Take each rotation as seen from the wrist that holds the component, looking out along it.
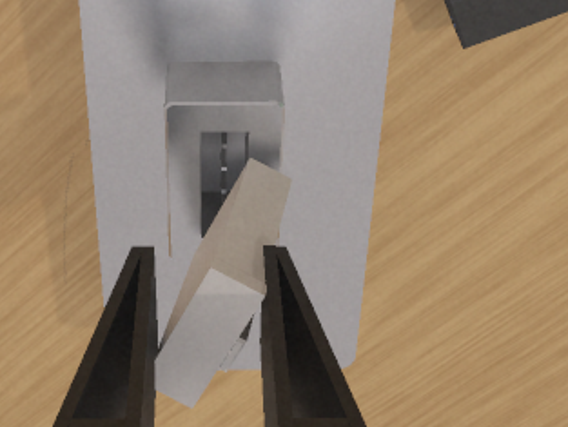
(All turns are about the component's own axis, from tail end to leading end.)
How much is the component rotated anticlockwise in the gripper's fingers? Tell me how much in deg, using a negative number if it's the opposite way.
-25
